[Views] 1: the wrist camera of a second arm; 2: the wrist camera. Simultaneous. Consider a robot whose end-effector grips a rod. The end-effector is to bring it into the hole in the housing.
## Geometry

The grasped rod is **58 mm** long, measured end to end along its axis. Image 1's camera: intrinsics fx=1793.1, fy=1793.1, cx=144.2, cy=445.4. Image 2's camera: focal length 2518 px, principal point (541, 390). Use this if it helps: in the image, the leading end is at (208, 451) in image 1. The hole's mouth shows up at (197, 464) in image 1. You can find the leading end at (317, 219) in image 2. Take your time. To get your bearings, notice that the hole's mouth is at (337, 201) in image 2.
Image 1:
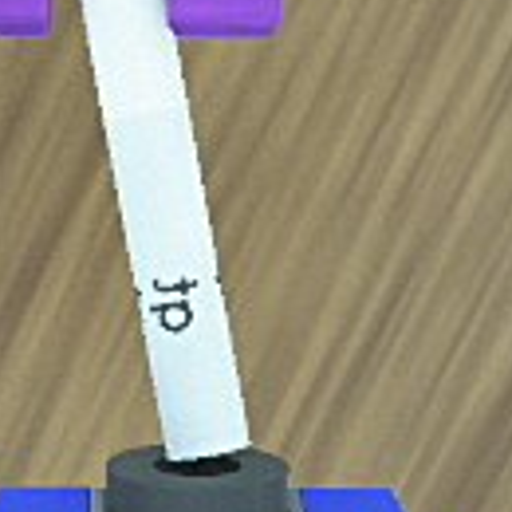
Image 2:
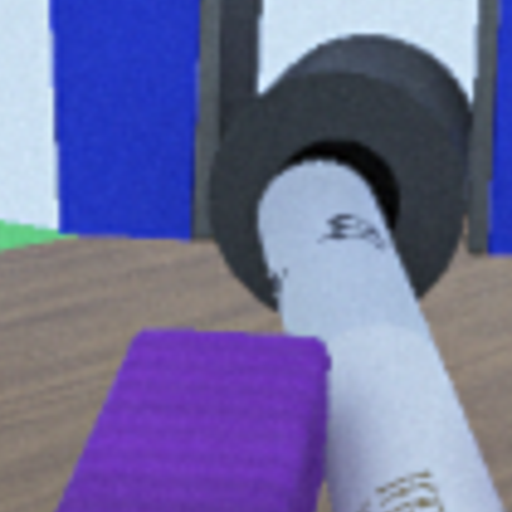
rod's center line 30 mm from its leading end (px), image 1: (146, 118)
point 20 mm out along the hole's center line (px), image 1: (201, 241)
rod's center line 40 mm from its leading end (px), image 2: (400, 465)
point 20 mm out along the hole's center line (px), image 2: (305, 254)
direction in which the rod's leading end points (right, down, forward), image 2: [-0.18, -0.36, 0.92]
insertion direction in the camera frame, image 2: [0.01, -0.22, 0.98]
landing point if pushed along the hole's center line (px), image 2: (319, 216)
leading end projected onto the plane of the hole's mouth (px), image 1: (208, 462)
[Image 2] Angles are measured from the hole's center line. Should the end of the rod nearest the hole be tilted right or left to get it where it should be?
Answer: right
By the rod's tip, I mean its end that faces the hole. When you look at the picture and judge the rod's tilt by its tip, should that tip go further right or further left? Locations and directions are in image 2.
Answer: The tip should go further right.
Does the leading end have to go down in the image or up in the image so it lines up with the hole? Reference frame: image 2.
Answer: up
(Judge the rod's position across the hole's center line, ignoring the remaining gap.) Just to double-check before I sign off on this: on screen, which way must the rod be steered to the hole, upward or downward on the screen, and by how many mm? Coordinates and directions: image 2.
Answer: Upward, 1 mm
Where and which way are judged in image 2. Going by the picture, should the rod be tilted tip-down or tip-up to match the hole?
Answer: tip-down
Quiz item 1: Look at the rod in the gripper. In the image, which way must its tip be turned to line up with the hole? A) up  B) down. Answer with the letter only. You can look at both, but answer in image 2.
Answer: B
